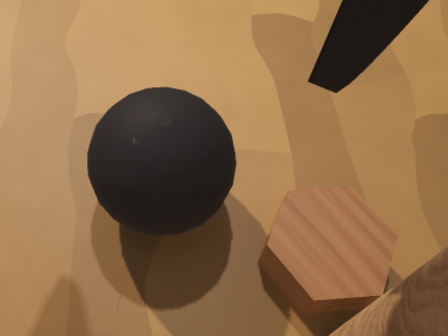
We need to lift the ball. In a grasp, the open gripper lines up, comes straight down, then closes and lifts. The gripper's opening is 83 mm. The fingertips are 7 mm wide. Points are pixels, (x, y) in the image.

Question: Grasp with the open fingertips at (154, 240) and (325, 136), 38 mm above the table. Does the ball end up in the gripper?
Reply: No.
